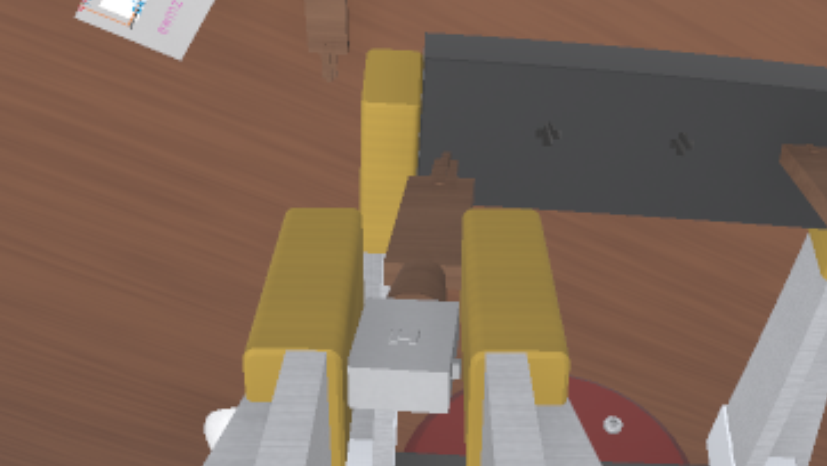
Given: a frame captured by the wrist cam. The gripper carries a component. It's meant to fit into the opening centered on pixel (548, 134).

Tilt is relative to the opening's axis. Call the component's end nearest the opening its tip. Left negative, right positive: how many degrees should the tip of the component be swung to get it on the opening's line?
-5°
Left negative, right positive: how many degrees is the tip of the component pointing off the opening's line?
5°
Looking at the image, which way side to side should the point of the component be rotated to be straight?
Left
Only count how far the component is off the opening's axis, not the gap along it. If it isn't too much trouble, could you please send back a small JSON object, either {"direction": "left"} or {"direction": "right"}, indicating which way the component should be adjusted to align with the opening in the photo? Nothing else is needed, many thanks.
{"direction": "right"}
